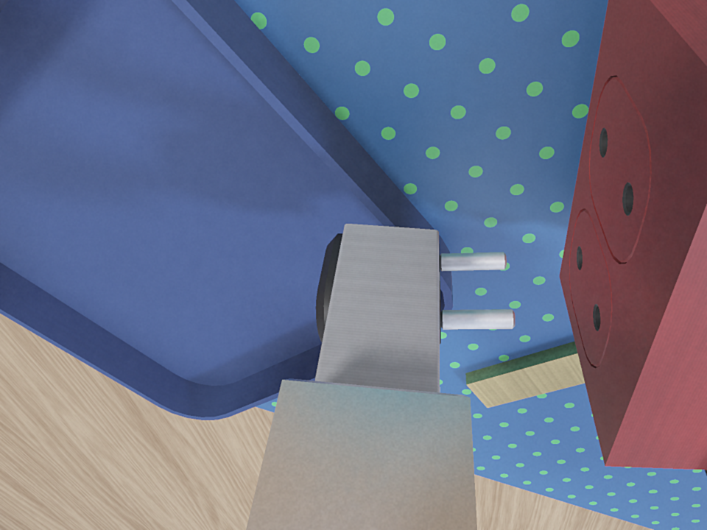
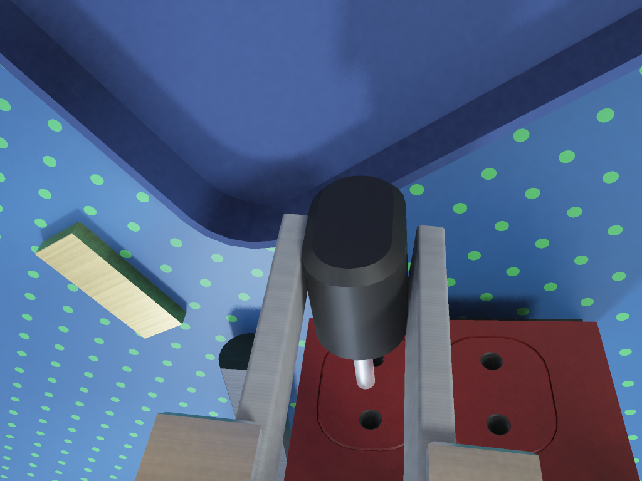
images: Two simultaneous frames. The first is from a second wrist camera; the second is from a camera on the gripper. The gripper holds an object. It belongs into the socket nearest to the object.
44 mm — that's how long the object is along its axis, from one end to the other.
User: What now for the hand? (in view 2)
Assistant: It's lined up and straight, so guide it straight in.
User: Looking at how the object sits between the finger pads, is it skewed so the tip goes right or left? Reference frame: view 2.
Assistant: right
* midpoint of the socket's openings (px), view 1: (587, 286)
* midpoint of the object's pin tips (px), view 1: (509, 288)
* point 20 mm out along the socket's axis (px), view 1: (498, 287)
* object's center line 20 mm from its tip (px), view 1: (424, 289)
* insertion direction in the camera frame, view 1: [0.99, -0.02, -0.17]
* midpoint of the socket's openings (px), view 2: (372, 387)
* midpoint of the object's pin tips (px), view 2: (368, 349)
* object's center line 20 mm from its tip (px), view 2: (362, 297)
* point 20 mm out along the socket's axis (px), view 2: (367, 342)
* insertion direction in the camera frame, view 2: [0.11, 0.72, 0.68]
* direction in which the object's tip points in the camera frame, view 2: [0.12, 0.72, 0.68]
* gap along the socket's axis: 17.3 mm
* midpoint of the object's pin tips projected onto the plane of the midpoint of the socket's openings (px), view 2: (372, 388)
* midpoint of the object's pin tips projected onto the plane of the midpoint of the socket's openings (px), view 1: (587, 287)
